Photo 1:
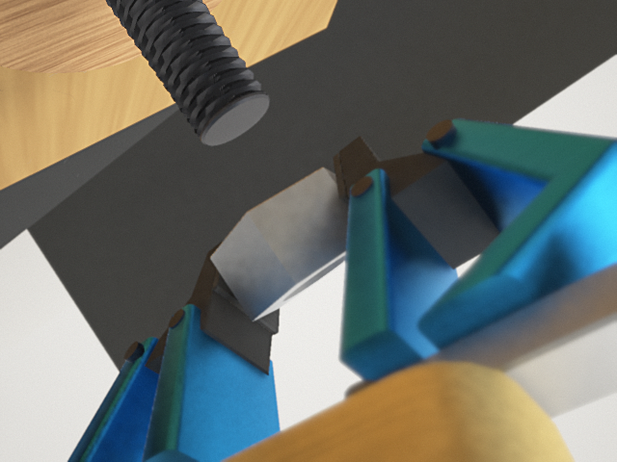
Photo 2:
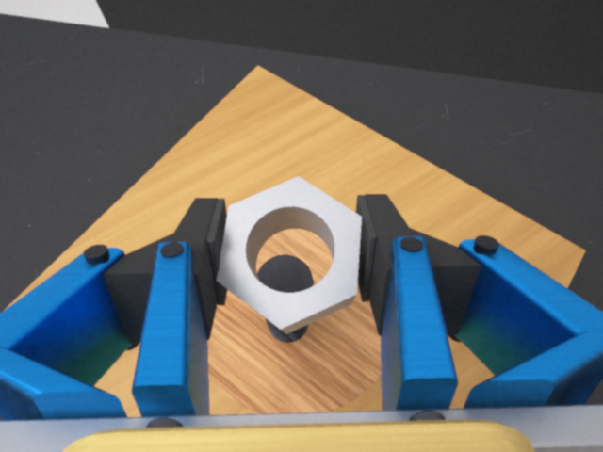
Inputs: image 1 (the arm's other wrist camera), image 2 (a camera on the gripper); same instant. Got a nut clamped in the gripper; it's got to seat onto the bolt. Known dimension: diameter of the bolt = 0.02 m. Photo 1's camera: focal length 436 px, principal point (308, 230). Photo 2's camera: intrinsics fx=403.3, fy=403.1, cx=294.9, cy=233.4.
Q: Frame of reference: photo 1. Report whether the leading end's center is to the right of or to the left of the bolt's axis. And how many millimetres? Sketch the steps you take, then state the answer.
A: Leading end at (278, 215), bolt at (237, 122)
Gap along the axis ≈ 24.1 mm
Pushed straight on, it lands at (221, 130)
Its miss has a component of 17.7 px to the left
Scale that way ≈ 4.22 px/mm
Offset = 17.7 / 4.22 = 4.2 mm
=> left, 4.2 mm

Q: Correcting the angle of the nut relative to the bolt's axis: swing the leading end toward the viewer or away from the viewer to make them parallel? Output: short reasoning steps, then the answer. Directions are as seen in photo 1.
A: If it were straight, the nut would be seen about 83° from end-on
It's seen about 77° from end-on
Its tail end leans 83 - 77 = 6° toward the viewer, so its leading end points away from the viewer
=> toward

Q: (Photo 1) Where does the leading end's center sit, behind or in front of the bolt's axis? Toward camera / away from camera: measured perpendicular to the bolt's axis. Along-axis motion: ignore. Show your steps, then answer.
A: Photo 1: leading end at (278, 215), bolt at (237, 122)
Photo 2: leading end at (294, 264), bolt at (284, 281)
Let g be the gap along the axis, d the offset away from photo 1's camera, and s the offset to the right in photo 1
s ≈ -4.2 mm
In photo 1 it looks 22.3 mm out along the axis: 0.94 g + 0.33 d + 0.01 s = 22.3
In photo 2 it looks 4.1 mm out along the axis: 0.29 g + 0.86 d + 0.42 s = 4.1
Solving: g = 24.2 mm, d = -1.4 mm
=> in front
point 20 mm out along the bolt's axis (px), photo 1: (284, 191)
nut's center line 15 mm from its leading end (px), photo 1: (315, 267)
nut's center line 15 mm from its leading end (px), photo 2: (290, 250)
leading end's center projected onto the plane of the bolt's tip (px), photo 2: (294, 289)
